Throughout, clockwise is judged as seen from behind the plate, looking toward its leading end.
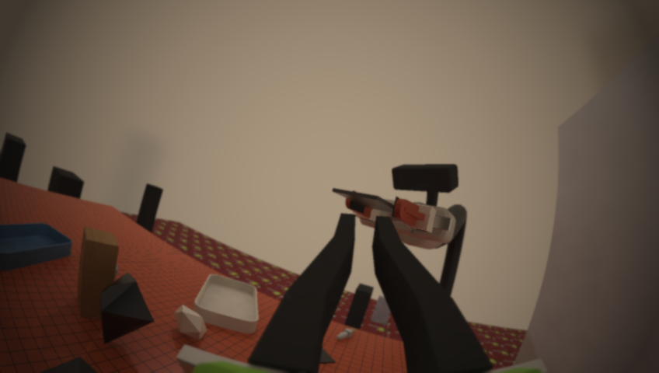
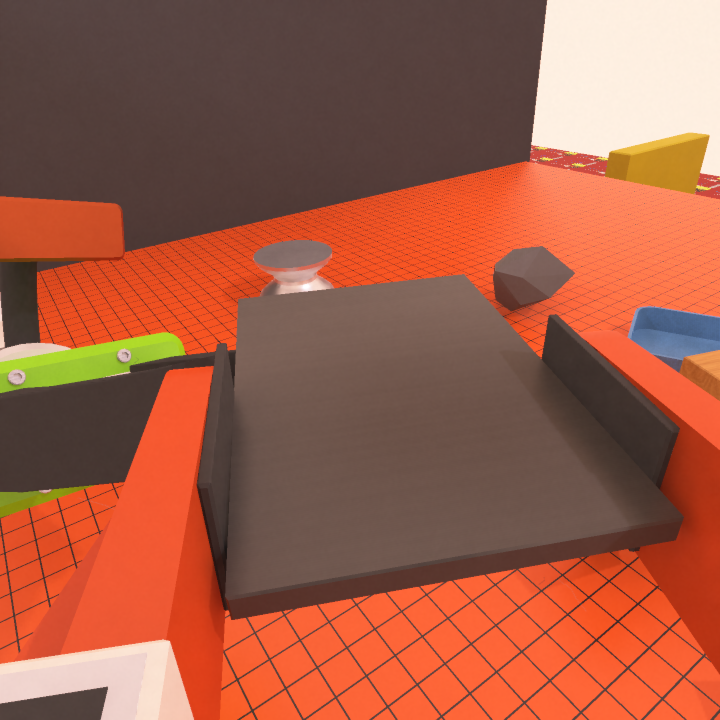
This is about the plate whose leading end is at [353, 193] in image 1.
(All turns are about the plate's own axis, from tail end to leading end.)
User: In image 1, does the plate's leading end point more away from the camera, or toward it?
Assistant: Toward
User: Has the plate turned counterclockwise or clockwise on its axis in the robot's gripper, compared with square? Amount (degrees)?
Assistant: 2 deg counterclockwise
